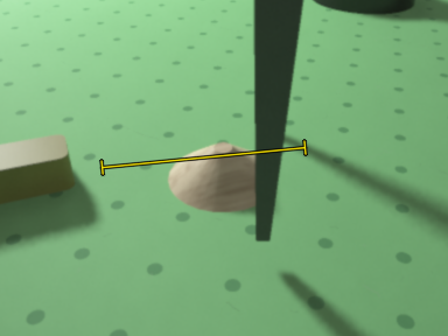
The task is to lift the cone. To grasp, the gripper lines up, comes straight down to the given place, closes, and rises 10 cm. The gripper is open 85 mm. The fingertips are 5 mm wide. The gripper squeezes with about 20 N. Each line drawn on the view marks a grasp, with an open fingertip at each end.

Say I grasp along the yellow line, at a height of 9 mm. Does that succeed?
No
